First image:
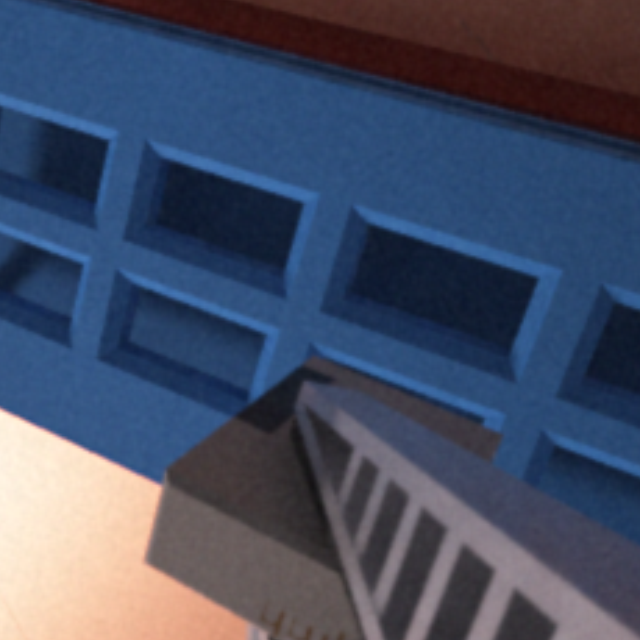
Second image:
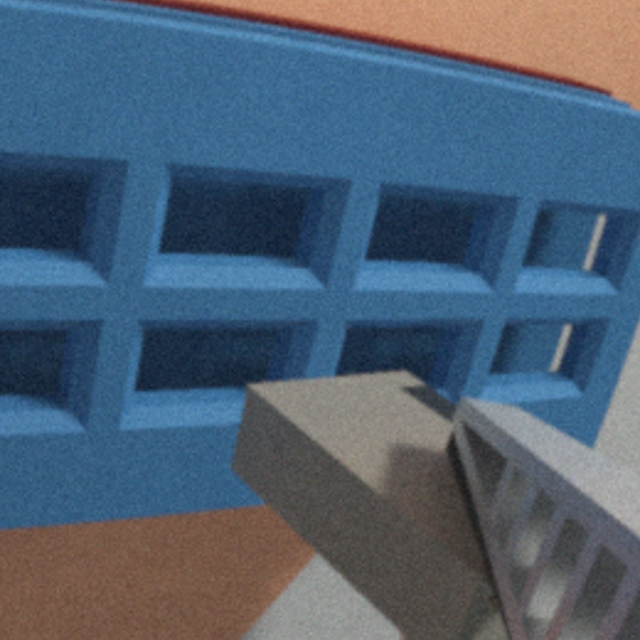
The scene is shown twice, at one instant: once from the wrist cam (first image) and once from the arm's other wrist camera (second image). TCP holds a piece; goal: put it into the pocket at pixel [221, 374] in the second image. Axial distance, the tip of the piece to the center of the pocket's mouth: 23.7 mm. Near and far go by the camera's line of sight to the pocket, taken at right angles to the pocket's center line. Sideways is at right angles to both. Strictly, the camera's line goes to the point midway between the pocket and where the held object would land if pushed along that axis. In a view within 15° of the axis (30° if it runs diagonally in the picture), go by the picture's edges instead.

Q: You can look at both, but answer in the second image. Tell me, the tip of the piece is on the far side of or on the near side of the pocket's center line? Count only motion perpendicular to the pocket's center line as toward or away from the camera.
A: Near side
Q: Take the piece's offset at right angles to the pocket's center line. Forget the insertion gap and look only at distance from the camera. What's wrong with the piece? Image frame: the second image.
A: Too close to the camera.
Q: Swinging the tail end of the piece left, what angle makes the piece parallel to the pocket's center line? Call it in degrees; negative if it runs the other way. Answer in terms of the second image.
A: 4
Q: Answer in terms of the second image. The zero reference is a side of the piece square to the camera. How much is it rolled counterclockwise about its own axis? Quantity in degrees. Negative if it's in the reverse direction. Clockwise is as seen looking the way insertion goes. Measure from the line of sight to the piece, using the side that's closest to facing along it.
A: 35
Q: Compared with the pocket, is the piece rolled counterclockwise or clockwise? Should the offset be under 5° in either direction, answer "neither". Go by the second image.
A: neither
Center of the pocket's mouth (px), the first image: [433, 292]
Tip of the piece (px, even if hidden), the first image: [393, 429]
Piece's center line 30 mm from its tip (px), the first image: [269, 573]
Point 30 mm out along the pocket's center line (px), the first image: [374, 365]
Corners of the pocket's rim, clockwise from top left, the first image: [362, 224], [538, 280], [506, 362], [338, 302]
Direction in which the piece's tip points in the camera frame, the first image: [0.53, -0.21, 0.82]
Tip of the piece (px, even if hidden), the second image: [317, 414]
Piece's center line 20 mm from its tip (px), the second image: [456, 524]
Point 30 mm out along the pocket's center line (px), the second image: [355, 515]
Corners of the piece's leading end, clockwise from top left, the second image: [248, 387], [392, 375], [376, 437], [234, 456]
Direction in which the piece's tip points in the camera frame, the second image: [-0.53, -0.36, 0.77]
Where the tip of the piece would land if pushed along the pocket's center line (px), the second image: [212, 314]
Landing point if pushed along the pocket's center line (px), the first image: [435, 360]
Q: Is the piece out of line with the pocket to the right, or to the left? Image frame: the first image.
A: right
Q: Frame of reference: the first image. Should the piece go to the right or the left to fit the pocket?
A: It should go to the left.
